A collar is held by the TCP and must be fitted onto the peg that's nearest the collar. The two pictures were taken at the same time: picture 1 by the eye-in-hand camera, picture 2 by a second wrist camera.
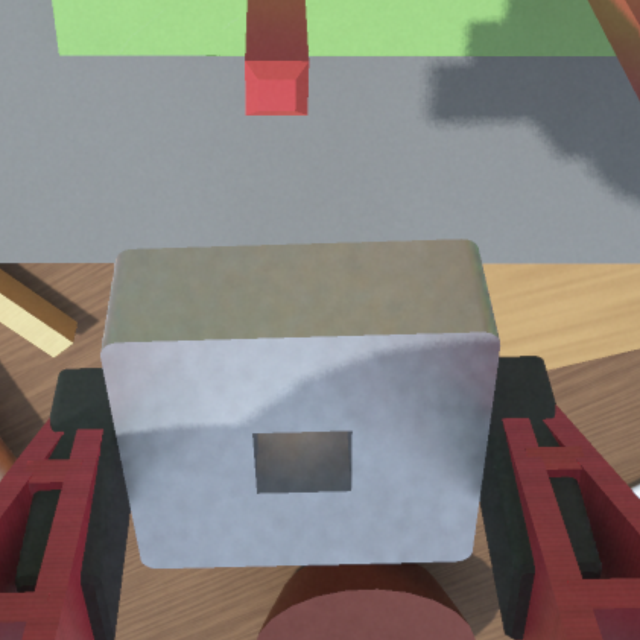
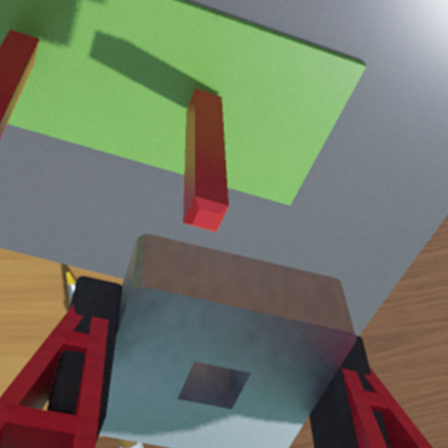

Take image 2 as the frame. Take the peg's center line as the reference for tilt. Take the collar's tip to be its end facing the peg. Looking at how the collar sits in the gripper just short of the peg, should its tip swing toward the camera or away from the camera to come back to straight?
Its tip should swing 2° toward the camera.
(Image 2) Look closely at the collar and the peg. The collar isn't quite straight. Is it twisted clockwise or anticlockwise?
anticlockwise
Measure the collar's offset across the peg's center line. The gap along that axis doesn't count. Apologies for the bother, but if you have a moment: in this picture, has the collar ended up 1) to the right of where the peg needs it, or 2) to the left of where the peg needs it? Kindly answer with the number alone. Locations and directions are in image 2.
1
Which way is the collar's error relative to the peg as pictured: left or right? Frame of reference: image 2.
Right
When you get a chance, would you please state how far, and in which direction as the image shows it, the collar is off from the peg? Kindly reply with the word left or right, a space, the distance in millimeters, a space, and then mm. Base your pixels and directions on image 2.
right 0.6 mm
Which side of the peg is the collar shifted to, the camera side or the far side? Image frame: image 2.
The camera side, 7.4 mm.
